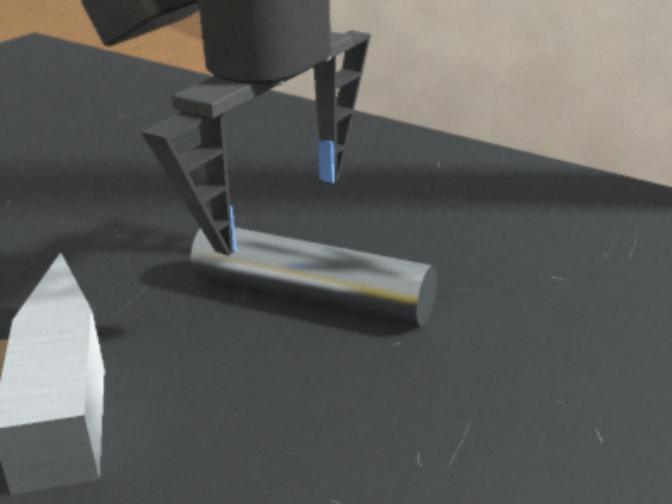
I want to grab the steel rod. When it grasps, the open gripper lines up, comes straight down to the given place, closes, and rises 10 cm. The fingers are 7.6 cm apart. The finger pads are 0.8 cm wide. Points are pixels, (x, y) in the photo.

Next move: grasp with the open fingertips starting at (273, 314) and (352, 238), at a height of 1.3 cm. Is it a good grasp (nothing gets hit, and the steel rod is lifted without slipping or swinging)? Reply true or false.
true
